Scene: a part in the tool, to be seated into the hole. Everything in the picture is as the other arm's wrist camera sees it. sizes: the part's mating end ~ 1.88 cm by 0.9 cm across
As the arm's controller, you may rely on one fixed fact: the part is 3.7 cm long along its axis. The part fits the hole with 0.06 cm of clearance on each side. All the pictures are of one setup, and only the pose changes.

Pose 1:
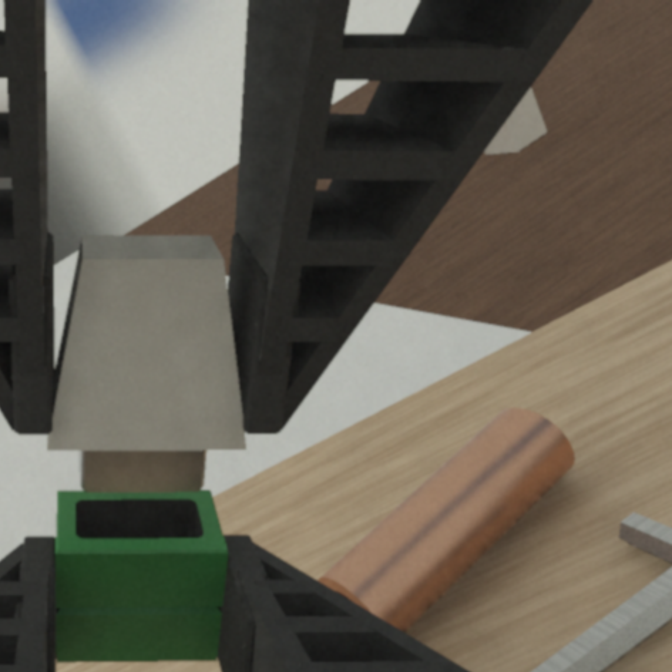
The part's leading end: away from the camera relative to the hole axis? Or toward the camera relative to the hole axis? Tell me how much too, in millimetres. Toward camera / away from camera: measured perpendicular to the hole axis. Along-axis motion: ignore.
0 mm

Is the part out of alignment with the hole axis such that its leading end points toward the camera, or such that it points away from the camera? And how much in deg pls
0°

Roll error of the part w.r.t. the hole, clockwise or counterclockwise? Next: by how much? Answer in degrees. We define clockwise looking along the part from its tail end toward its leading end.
0°

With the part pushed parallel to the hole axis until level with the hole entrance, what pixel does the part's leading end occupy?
(138, 518)

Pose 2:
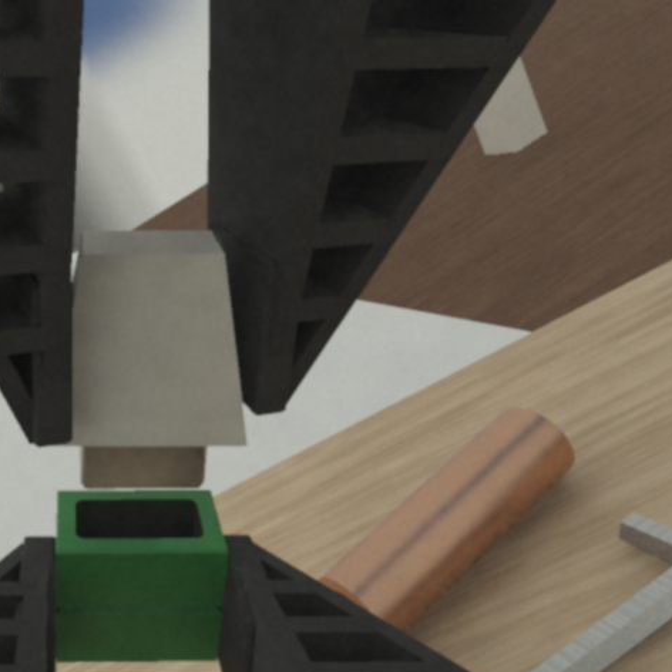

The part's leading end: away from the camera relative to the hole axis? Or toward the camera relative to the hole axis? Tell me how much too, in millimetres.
0 mm

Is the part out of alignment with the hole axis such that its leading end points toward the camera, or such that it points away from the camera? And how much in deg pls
0°

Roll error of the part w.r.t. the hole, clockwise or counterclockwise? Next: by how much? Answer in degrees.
0°

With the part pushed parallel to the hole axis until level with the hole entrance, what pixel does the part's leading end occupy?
(138, 518)

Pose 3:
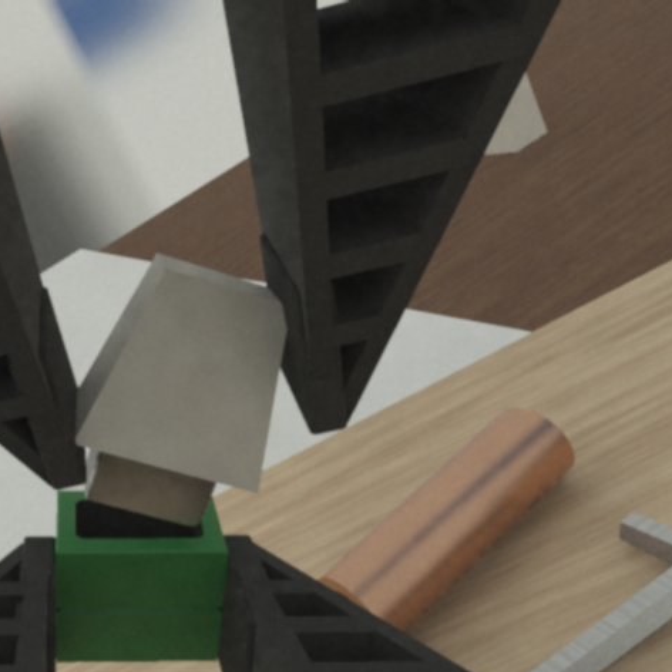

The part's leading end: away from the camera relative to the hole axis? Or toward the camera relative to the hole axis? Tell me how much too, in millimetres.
1 mm toward

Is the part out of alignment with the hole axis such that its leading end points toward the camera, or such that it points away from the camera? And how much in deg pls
9° toward

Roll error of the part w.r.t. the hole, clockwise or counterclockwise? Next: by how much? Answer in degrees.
0°

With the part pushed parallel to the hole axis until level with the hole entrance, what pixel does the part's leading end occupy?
(138, 520)

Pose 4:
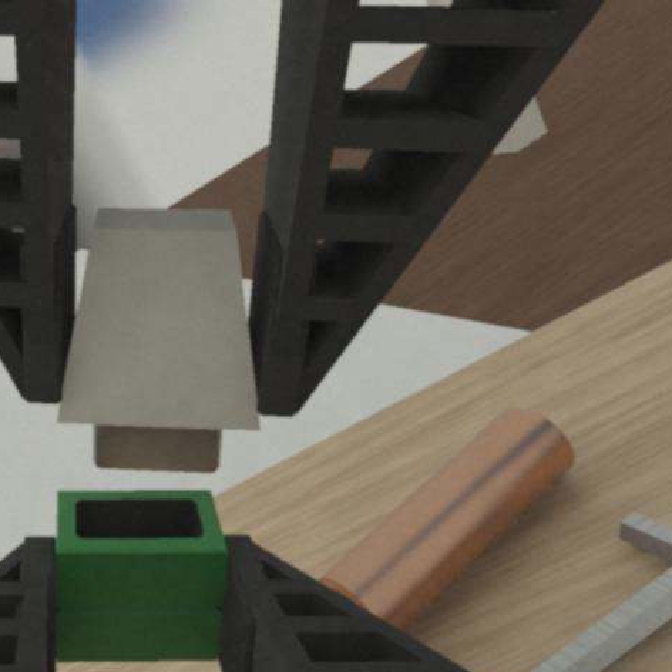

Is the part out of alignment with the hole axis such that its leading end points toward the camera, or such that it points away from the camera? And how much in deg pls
0°

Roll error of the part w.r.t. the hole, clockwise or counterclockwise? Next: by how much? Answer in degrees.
6° clockwise

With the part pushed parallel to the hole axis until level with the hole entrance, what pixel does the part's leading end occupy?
(152, 518)

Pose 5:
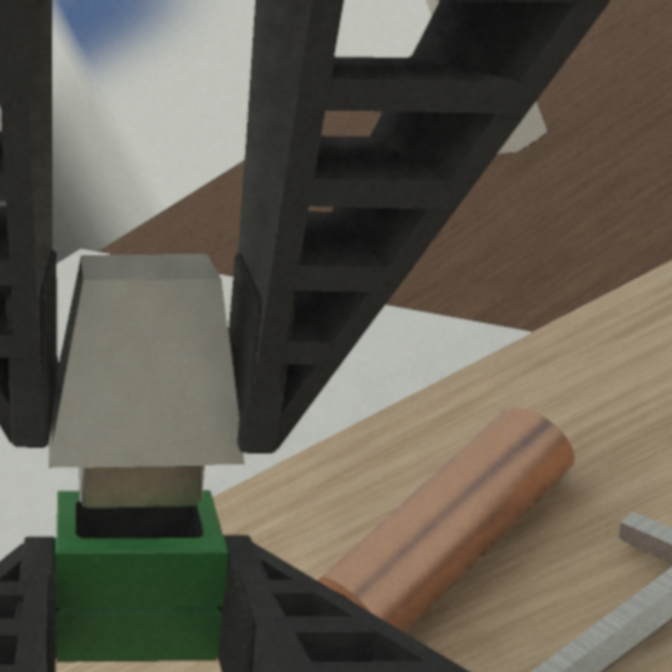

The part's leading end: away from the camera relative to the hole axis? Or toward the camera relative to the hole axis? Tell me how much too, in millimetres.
1 mm away

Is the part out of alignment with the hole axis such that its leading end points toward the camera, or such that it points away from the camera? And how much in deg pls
0°

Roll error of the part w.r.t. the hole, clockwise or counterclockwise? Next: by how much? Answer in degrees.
1° counterclockwise

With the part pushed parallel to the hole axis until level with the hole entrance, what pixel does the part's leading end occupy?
(137, 516)

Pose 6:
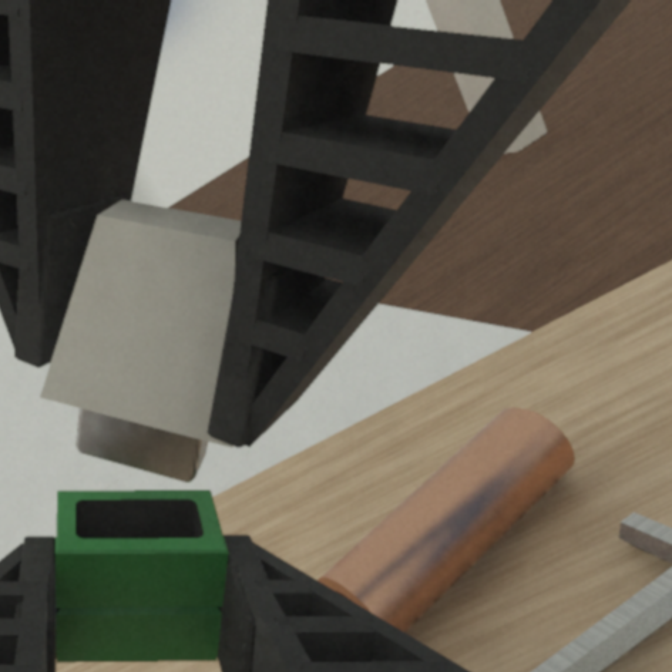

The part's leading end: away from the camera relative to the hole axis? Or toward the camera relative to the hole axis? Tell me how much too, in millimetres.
0 mm

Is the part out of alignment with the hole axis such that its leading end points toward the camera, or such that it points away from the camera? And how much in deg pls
1° toward

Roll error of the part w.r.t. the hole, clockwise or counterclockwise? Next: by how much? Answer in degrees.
21° clockwise

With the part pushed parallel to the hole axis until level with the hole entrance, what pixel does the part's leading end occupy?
(137, 516)
